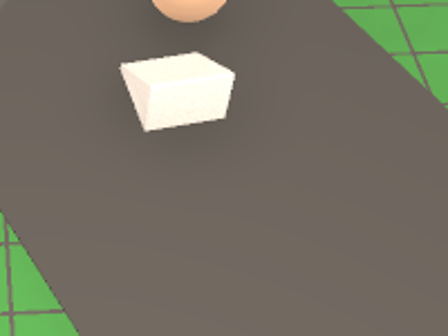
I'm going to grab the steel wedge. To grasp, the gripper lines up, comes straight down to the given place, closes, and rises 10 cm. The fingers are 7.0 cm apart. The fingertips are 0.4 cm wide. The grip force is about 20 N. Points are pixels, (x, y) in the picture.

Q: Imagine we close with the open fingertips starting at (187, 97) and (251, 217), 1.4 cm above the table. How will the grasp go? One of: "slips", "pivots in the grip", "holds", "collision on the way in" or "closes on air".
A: collision on the way in
